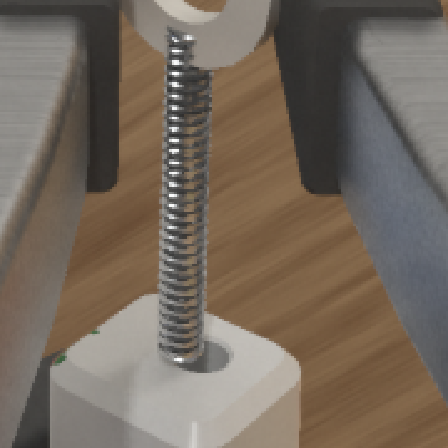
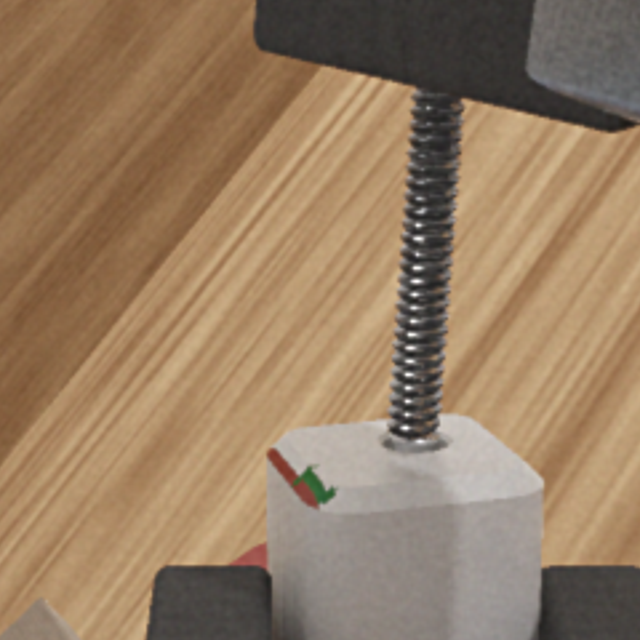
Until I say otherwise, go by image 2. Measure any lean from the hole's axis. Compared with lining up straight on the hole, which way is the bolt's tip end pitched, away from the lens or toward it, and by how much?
Away from the lens, 2°
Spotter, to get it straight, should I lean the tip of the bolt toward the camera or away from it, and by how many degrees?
Toward the camera, 2°
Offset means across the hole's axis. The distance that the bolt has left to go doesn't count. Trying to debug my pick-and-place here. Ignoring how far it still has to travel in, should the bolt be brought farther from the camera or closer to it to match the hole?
Farther
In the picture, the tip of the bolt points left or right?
left
